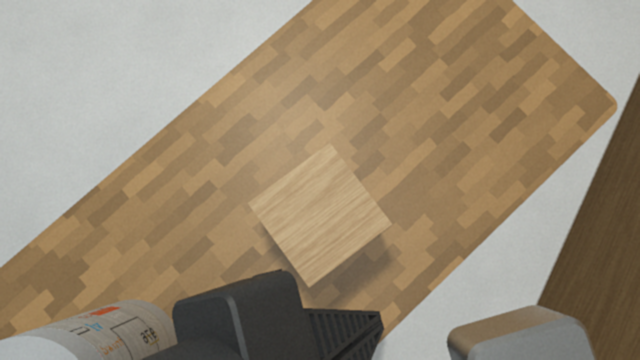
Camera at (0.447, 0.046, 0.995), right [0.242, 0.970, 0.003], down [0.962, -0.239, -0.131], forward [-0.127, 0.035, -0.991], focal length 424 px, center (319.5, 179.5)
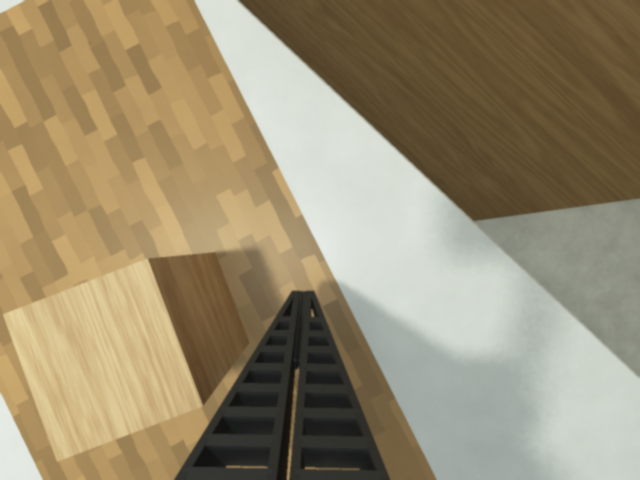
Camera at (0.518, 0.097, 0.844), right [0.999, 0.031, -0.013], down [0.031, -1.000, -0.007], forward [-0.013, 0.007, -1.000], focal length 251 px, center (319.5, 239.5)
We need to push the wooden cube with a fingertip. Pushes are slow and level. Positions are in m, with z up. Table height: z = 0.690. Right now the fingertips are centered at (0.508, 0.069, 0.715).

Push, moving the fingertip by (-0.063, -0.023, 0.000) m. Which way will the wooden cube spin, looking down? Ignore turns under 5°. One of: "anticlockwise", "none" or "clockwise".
clockwise
